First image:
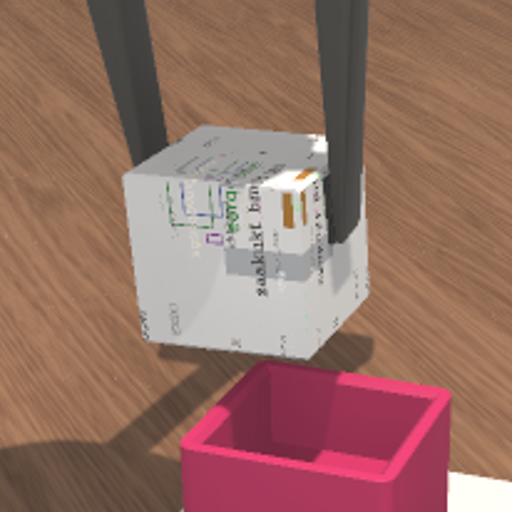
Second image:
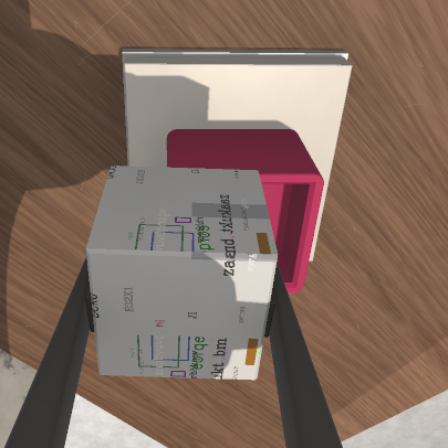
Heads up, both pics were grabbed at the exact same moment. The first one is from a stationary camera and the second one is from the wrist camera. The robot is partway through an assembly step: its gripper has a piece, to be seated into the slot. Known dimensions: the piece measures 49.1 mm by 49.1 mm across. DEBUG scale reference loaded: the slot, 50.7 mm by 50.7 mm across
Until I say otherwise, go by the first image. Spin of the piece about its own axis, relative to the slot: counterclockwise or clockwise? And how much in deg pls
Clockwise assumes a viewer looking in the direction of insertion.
clockwise, 1°

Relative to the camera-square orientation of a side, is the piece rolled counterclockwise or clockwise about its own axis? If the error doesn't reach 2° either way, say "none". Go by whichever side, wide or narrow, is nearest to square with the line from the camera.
clockwise

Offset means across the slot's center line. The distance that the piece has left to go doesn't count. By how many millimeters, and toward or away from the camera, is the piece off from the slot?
26.6 mm away from the camera.

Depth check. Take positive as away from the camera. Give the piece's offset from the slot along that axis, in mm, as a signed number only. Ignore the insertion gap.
+26.6

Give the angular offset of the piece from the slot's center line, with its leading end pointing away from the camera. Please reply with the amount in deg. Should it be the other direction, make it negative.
-1
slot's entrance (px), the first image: (321, 416)
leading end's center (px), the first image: (260, 319)
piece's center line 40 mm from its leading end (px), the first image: (248, 183)
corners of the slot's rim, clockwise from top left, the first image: (269, 367), (433, 393), (378, 471), (199, 440)
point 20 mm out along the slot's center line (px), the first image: (320, 350)
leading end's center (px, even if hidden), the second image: (182, 226)
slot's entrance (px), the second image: (241, 239)
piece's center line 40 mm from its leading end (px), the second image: (180, 303)
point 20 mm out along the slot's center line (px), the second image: (248, 269)
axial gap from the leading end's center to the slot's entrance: 17.9 mm
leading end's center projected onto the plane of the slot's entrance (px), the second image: (181, 201)
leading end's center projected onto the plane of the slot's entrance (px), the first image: (262, 376)
